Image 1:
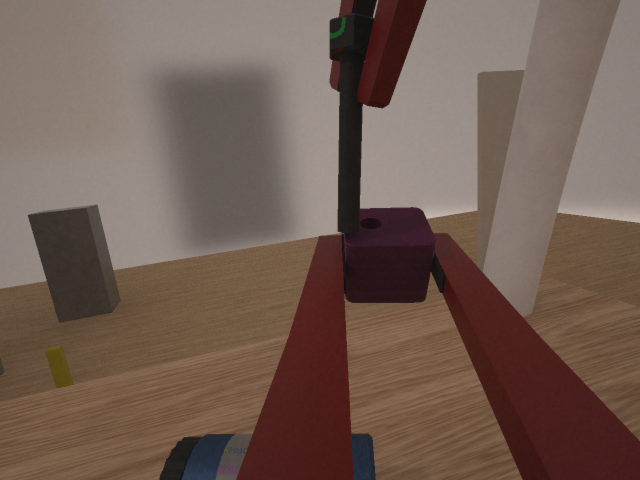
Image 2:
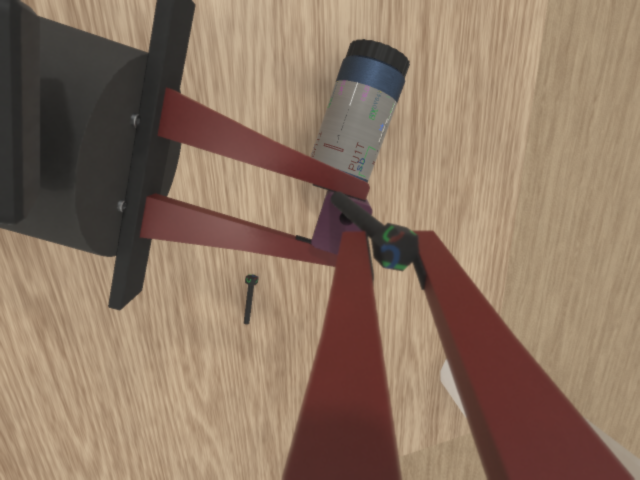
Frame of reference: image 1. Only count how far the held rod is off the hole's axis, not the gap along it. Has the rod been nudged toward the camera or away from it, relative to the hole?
Toward it
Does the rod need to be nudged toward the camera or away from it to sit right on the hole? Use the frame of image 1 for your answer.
Away from it
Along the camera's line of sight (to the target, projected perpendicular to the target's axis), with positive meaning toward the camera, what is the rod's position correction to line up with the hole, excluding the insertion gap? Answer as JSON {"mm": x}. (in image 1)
{"mm": -6.9}
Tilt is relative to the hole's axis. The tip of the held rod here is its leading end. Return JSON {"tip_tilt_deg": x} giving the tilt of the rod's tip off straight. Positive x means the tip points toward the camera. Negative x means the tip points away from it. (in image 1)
{"tip_tilt_deg": 22}
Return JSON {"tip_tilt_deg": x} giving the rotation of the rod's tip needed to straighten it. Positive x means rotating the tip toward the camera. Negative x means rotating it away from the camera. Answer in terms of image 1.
{"tip_tilt_deg": -22}
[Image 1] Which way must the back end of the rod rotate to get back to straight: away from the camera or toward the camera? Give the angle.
Toward the camera, 22°
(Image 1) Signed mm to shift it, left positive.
-6.3 mm
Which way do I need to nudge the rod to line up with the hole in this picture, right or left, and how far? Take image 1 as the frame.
Right, 6.3 mm
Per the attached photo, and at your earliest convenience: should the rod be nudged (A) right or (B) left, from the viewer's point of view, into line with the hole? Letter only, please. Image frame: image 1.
A
